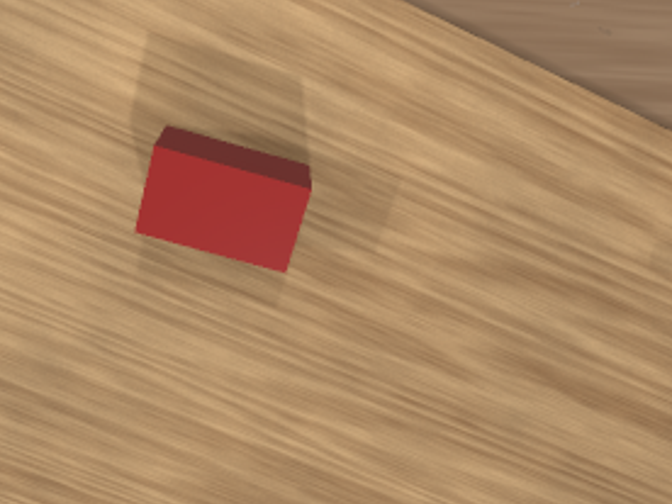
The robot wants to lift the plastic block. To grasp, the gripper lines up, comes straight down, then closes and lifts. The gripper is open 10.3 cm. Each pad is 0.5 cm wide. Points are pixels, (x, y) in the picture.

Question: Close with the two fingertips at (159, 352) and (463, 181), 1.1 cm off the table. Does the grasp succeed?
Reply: No.
